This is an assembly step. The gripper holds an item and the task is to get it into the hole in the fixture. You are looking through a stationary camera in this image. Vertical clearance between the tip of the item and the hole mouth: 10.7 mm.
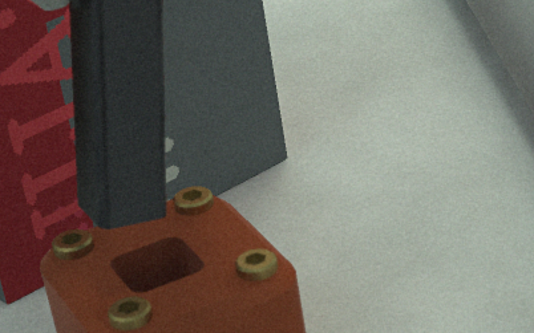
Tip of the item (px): [122, 209]
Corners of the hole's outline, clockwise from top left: [105, 260], [177, 234], [209, 267], [135, 296]
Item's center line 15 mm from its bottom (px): [119, 108]
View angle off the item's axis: 64°
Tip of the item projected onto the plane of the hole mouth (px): [136, 273]
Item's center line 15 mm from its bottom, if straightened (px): [100, 113]
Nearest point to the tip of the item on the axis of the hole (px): [143, 200]
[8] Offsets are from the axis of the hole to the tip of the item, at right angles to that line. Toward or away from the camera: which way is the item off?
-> Toward the camera
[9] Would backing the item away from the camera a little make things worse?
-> No
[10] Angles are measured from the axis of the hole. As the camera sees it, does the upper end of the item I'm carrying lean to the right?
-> Yes
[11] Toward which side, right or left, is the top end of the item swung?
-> right
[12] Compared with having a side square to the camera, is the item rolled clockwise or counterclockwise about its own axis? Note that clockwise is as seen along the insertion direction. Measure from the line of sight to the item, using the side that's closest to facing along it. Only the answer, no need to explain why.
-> Counterclockwise
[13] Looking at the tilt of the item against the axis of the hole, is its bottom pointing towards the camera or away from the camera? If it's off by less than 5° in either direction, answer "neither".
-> neither
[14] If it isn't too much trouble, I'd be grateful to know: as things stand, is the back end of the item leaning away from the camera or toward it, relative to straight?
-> Away
